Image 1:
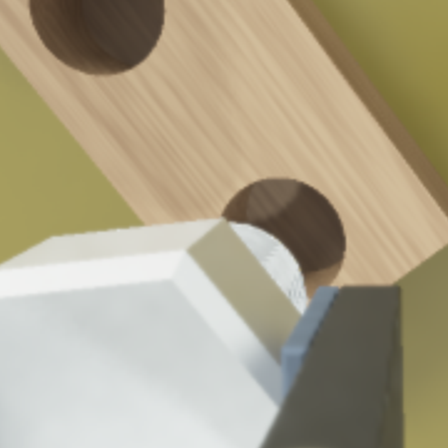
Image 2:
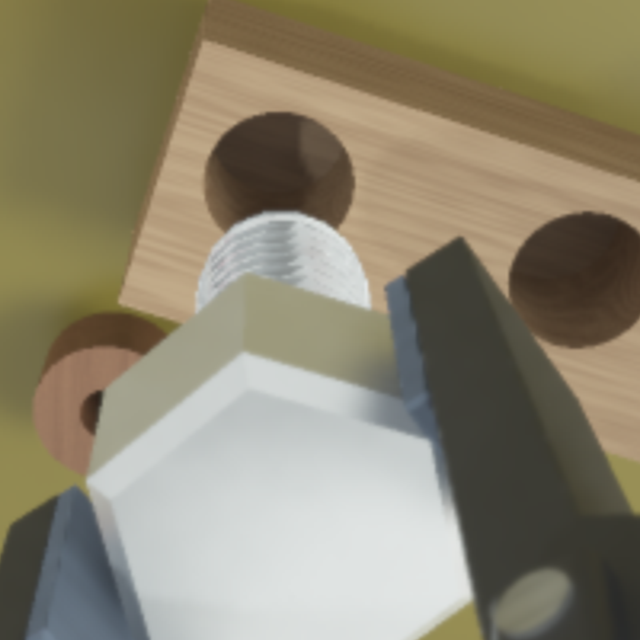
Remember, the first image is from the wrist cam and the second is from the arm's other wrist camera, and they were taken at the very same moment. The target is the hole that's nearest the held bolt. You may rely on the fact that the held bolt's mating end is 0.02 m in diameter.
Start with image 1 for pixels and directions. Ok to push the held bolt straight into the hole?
Yes. It's lined up and straight, so push it straight in.
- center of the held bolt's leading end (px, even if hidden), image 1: (235, 293)
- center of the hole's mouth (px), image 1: (281, 242)
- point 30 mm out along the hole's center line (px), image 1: (247, 281)
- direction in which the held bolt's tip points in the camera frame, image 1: [0.01, -0.30, 0.95]
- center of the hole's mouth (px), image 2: (278, 184)
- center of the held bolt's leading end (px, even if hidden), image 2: (282, 287)
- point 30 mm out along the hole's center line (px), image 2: (280, 265)
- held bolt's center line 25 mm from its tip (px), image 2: (284, 381)
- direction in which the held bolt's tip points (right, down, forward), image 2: [0.00, -0.41, 0.91]
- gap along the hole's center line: 37.4 mm
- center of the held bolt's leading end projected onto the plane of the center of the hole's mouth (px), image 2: (280, 183)
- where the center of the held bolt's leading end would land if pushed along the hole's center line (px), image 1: (279, 242)
